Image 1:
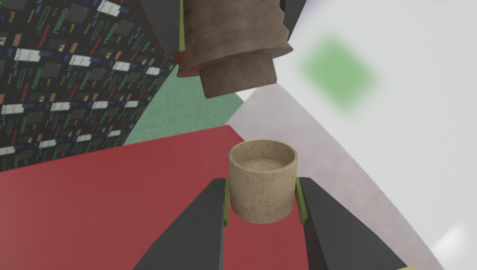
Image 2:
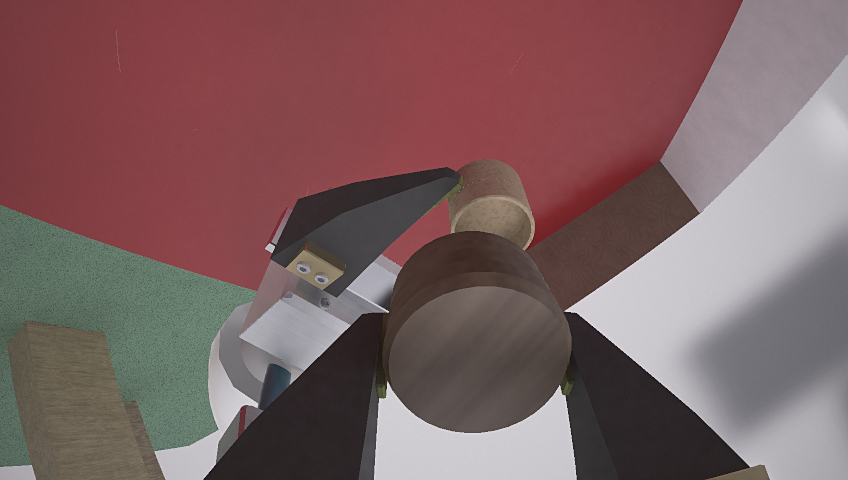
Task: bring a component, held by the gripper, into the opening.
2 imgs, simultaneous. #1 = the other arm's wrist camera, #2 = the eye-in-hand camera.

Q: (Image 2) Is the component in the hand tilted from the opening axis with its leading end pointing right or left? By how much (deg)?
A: left, 3.3°
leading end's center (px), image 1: [241, 90]
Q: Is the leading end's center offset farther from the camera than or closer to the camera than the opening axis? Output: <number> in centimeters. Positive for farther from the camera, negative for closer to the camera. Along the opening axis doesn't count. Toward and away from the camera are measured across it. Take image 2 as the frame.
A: -0.23
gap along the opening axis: 2.57 cm
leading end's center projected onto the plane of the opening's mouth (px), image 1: [242, 162]
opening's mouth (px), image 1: [263, 153]
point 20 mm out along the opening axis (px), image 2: [501, 275]
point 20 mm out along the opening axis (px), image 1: [264, 102]
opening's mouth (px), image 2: [493, 232]
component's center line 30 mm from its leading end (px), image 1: [220, 3]
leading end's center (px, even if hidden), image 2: [466, 288]
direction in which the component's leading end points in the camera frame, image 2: [0.01, -0.33, 0.94]
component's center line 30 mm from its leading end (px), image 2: [477, 352]
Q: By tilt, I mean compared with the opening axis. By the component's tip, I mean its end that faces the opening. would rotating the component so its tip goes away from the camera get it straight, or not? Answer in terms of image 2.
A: no
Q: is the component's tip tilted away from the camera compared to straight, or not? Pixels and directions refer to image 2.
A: yes
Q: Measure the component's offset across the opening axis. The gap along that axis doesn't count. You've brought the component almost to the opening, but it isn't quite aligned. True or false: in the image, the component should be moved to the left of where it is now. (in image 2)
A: False
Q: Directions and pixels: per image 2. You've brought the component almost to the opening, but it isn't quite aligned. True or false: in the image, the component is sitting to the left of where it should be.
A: True
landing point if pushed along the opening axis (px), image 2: [461, 230]
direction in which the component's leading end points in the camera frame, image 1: [0.22, 0.96, 0.17]
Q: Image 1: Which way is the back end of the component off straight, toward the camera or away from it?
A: Away from the camera, by 13.1°.
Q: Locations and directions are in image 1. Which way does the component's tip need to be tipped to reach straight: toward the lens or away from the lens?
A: Away from the lens, by 13.1°.
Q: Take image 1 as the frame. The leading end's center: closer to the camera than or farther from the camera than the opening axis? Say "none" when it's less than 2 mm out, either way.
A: closer
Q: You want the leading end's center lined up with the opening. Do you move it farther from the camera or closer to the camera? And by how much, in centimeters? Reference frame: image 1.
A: farther, 0.66 cm
